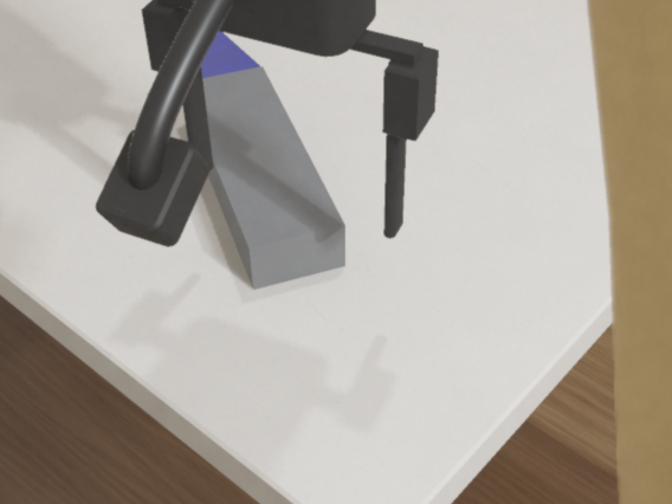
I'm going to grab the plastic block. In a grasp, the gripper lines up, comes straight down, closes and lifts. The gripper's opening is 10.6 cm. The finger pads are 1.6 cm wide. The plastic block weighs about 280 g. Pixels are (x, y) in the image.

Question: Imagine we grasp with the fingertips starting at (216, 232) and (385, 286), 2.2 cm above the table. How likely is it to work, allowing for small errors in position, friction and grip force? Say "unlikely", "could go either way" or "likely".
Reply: unlikely
